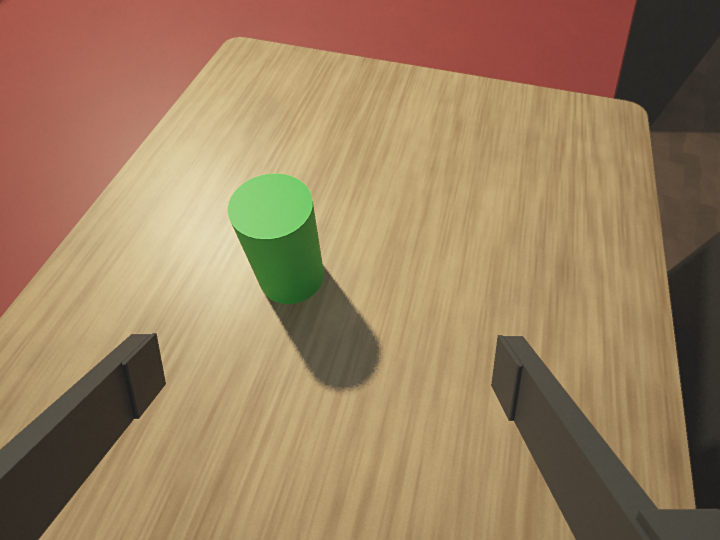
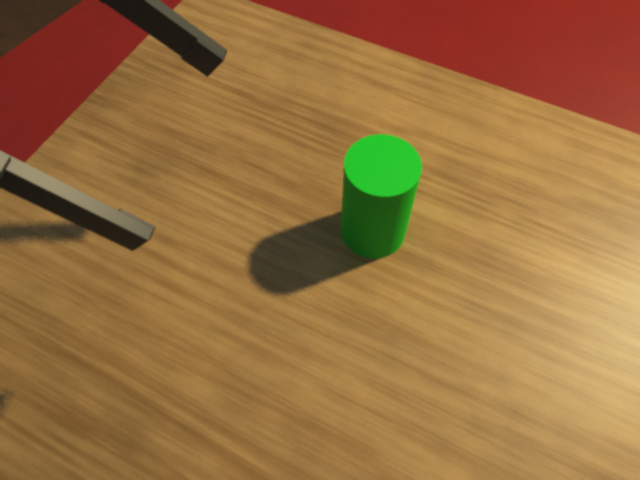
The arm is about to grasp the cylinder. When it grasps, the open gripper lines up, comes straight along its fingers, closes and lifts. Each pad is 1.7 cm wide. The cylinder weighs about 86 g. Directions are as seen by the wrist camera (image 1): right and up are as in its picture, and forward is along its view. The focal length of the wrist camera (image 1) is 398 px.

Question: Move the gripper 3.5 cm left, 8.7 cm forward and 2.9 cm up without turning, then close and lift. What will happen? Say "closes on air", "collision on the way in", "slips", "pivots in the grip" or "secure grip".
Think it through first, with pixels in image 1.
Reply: Open fingertips: (177, 264) and (367, 265)
Their height above the table: 4.8 cm
Way in: clear.
The fingers overlap it by 0.6 cm from their tips.
They meet a corner or a slope.
That's too steep for friction to hold.
Answer: slips
